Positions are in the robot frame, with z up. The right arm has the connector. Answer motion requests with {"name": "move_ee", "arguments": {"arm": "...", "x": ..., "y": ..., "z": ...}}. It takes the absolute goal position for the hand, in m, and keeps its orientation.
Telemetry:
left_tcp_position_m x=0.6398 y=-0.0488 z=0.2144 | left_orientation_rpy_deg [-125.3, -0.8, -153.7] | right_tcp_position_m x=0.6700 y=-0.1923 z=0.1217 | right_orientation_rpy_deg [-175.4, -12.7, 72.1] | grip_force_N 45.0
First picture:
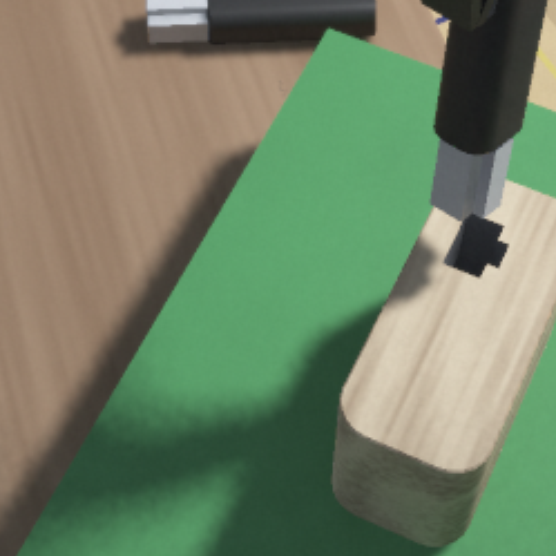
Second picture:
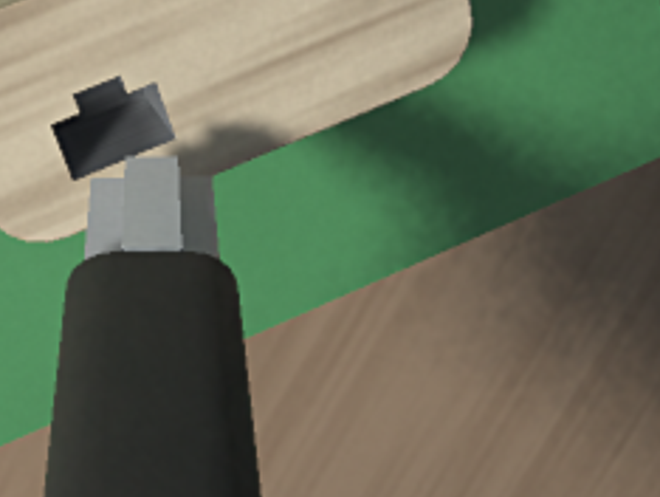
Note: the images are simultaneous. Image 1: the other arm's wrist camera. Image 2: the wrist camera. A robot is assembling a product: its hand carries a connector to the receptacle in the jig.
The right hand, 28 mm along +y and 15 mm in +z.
{"name": "move_ee", "arguments": {"arm": "right", "x": 0.6700, "y": -0.1643, "z": 0.1367}}
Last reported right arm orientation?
[-175.4, -12.7, 72.1]
